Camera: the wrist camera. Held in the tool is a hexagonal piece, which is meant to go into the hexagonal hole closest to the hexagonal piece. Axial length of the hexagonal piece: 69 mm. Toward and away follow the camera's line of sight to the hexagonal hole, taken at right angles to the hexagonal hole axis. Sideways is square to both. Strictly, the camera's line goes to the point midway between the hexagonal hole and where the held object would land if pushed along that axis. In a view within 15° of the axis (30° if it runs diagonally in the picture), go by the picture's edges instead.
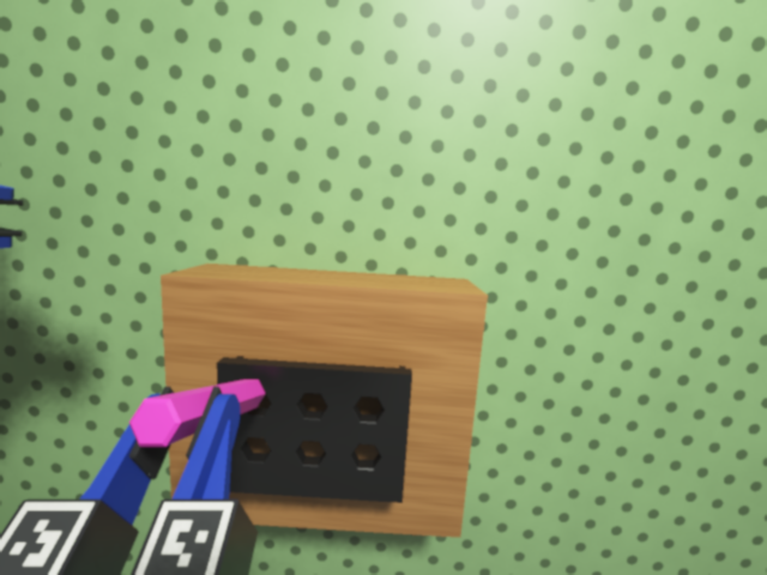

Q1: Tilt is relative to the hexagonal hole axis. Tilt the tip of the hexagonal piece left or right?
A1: Left
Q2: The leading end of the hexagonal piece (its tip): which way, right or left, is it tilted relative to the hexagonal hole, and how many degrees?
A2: Right, 11°
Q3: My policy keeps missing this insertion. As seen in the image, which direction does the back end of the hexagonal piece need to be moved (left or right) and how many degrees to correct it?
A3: Right, 11 degrees
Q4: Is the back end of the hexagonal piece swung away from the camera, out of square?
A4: No
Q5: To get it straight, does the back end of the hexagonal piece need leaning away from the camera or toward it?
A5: Away from the camera
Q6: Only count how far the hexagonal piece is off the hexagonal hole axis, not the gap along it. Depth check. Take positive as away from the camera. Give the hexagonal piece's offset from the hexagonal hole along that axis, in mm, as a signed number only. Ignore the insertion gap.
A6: -6.6
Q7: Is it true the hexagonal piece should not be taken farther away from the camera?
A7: No
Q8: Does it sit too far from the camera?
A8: No.
